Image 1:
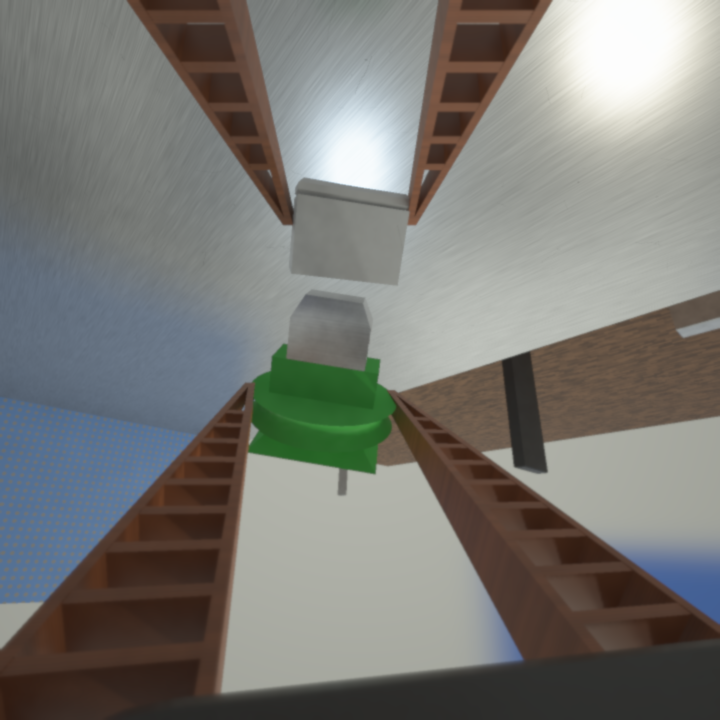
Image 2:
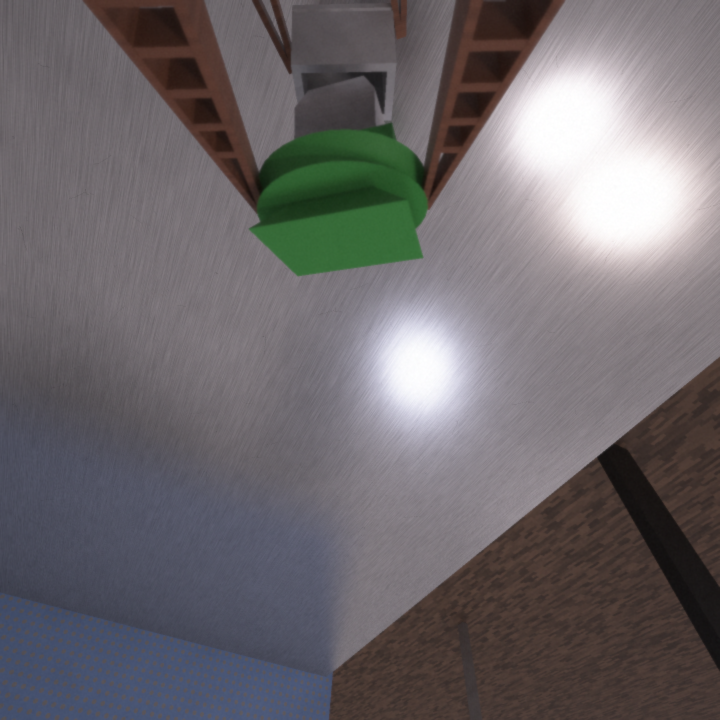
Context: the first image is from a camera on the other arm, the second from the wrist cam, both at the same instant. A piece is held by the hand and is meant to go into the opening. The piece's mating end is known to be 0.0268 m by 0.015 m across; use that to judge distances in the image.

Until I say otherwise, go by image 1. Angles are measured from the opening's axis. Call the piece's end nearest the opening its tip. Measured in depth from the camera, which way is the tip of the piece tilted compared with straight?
Toward the camera
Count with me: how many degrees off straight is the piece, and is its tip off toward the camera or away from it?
2 degrees, toward the camera.
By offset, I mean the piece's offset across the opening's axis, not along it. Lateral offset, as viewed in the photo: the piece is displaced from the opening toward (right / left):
Left
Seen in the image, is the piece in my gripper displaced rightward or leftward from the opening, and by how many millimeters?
Leftward, 1 mm
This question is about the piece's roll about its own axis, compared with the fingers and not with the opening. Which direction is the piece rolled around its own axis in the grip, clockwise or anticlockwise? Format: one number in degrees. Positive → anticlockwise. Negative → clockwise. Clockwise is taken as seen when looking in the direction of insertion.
16
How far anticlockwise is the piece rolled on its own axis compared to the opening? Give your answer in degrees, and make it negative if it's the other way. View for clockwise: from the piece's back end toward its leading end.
16
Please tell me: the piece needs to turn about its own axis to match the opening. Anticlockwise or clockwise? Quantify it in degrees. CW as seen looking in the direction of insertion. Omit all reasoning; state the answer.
clockwise, 16°
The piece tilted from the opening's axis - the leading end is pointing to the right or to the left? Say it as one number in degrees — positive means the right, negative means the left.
0
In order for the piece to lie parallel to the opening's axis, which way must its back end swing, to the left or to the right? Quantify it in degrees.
0°
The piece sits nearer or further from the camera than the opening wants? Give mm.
Nearer, 5 mm.
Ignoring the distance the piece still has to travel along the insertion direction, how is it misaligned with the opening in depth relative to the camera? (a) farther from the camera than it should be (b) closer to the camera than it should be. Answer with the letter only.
b
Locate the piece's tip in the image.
[336, 296]
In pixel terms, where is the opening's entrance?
[340, 275]
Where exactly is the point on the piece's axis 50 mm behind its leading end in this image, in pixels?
[320, 426]
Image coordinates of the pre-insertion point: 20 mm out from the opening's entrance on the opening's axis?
[334, 331]
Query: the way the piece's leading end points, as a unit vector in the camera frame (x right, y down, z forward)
[0.14, -0.93, -0.33]
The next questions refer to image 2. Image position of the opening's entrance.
[344, 94]
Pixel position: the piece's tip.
[340, 96]
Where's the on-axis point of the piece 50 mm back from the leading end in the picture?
[342, 229]
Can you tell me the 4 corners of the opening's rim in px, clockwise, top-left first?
[300, 73], [387, 71], [384, 114], [307, 115]
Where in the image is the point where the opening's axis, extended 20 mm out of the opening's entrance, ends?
[345, 141]
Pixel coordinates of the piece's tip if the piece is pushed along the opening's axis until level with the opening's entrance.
[340, 81]
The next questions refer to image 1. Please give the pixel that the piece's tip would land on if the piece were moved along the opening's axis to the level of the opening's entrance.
[338, 277]
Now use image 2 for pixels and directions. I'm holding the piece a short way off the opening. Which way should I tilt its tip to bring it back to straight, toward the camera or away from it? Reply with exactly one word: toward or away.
away
